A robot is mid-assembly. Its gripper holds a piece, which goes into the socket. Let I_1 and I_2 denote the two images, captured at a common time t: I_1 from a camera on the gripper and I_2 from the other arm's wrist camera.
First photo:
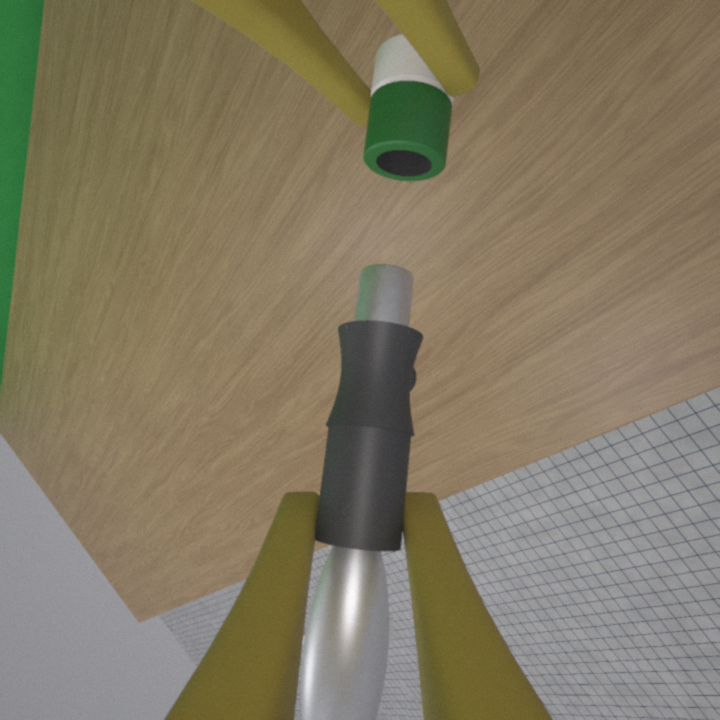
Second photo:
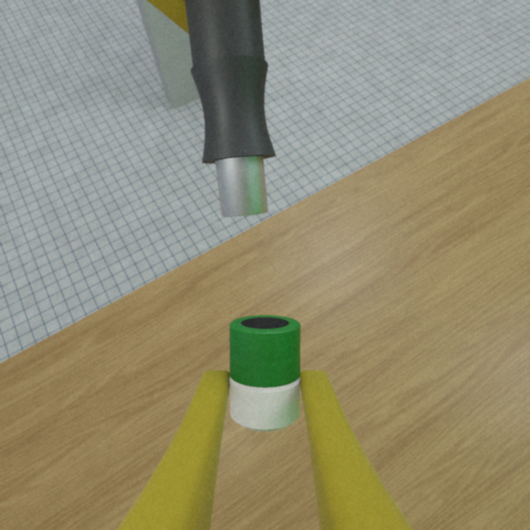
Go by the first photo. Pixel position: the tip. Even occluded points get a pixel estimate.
(386, 274)
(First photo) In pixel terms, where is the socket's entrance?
(403, 163)
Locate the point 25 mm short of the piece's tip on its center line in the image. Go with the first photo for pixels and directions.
(372, 402)
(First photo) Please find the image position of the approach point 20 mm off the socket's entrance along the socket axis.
(392, 255)
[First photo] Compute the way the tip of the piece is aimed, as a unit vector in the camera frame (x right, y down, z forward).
[0.11, -0.97, 0.22]
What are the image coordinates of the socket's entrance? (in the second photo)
(265, 322)
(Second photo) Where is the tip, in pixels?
(245, 214)
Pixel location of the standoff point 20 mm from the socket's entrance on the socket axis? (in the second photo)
(265, 241)
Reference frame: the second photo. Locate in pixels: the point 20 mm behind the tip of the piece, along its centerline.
(235, 120)
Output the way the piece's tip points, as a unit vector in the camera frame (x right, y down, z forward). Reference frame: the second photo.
[0.10, 0.98, 0.20]
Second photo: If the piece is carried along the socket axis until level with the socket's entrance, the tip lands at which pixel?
(245, 330)
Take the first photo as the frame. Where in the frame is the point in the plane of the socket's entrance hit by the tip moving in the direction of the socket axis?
(402, 144)
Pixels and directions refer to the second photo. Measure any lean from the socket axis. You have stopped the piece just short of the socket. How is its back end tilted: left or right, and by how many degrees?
Left, 6°
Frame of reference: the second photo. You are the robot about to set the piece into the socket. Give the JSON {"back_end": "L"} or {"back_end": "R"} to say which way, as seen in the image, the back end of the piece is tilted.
{"back_end": "L"}
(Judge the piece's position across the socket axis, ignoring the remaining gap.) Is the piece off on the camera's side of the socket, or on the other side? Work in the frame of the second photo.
the camera's side
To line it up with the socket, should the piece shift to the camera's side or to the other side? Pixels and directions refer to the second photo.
the other side
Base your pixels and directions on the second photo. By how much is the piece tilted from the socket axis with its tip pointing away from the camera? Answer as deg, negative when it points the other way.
+6
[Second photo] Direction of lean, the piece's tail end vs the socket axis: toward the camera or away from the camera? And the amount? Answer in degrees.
Toward, 6°
